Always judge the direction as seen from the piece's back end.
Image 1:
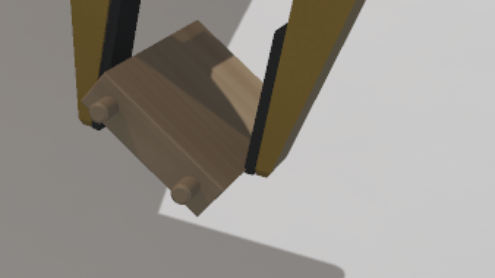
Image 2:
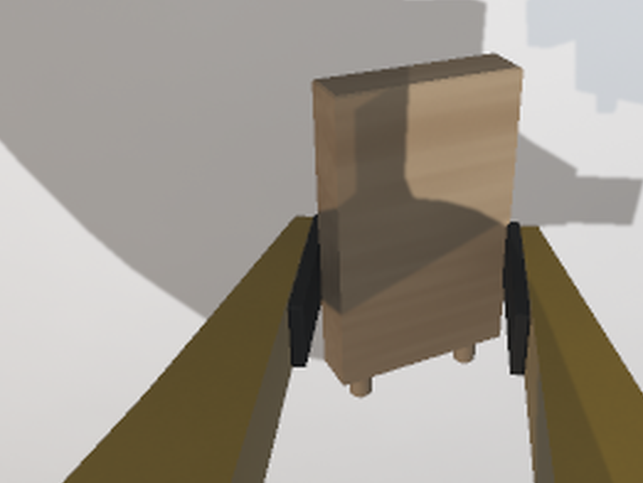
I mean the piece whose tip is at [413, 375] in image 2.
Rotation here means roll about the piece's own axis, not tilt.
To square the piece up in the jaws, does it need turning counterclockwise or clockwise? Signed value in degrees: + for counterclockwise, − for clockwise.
-30.7
